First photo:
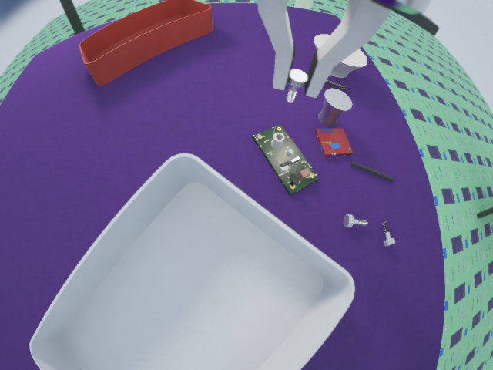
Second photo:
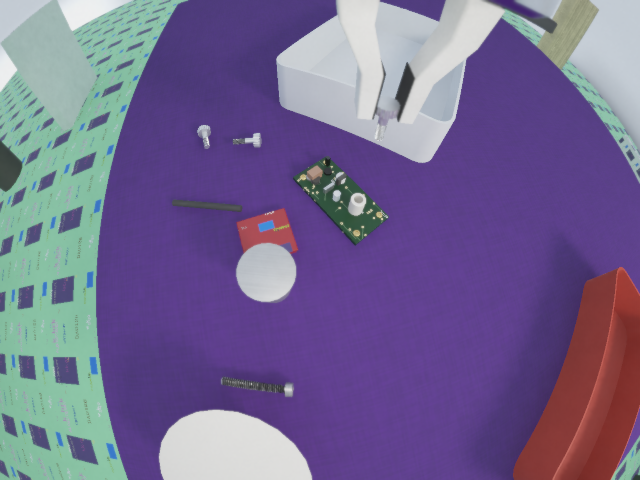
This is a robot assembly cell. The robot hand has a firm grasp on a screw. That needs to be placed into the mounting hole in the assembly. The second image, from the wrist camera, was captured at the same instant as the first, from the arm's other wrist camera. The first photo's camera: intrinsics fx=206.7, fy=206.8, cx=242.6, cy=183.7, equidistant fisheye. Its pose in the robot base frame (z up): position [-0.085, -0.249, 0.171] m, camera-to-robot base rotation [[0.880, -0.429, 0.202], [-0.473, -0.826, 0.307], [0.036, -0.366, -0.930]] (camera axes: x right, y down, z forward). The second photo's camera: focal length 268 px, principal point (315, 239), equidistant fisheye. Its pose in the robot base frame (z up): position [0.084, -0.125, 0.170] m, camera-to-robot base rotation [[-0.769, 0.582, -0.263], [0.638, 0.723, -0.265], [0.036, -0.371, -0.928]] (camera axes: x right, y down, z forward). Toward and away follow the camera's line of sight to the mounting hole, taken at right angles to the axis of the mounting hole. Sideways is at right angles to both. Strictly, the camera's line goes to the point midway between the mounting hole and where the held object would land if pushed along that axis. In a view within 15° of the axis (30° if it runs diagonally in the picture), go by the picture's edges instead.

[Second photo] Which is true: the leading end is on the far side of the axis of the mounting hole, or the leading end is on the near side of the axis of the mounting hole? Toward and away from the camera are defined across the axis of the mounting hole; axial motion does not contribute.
far side
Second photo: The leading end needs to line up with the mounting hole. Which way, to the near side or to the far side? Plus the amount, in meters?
0.0064 m to the near side
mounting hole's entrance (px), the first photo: (279, 136)
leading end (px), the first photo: (289, 99)
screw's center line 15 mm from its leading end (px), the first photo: (295, 84)
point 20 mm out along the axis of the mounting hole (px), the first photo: (283, 123)
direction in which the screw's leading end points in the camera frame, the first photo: [-0.06, 0.33, 0.94]
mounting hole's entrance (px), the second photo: (358, 199)
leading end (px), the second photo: (378, 137)
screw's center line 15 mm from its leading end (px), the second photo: (384, 116)
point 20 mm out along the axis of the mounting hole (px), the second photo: (364, 182)
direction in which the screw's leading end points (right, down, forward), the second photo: [-0.01, 0.40, 0.92]
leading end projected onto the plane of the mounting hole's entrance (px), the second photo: (360, 191)
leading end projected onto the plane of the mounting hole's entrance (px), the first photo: (276, 141)
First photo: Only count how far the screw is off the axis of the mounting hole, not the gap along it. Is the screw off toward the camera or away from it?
toward
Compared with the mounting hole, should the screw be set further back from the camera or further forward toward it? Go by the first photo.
Further back
